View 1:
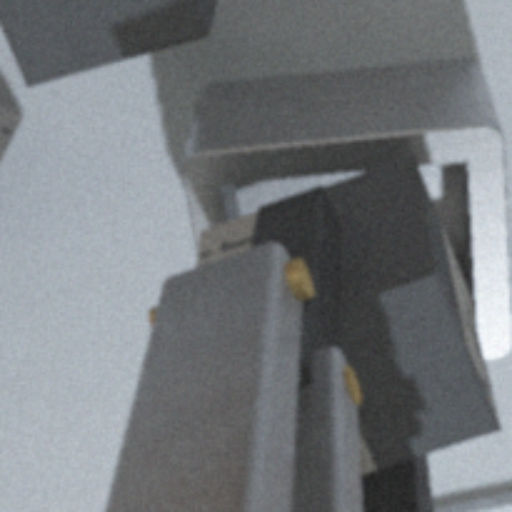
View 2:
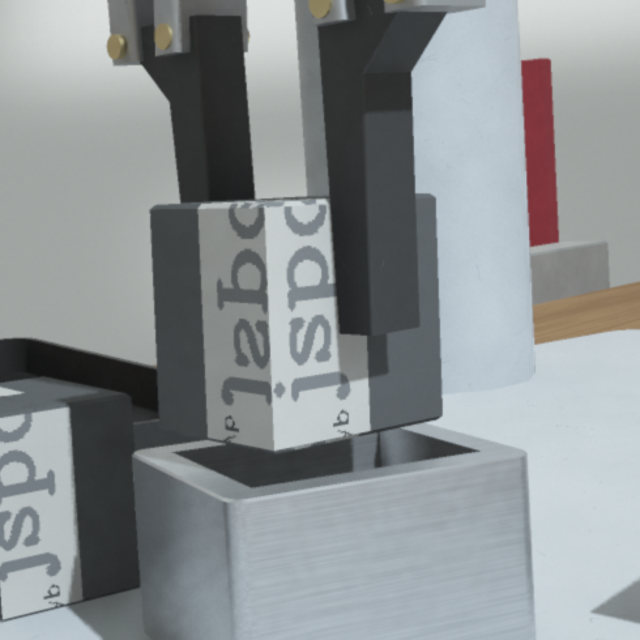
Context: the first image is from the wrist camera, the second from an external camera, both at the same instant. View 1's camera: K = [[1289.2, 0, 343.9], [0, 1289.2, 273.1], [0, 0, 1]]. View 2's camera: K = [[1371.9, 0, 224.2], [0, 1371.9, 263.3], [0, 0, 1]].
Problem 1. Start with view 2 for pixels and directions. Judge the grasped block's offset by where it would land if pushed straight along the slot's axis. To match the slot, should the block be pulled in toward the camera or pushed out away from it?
Pulled in
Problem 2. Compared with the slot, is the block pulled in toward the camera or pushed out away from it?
Pushed out
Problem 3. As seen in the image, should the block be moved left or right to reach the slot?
Right
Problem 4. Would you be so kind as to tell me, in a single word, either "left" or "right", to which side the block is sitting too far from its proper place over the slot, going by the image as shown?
left
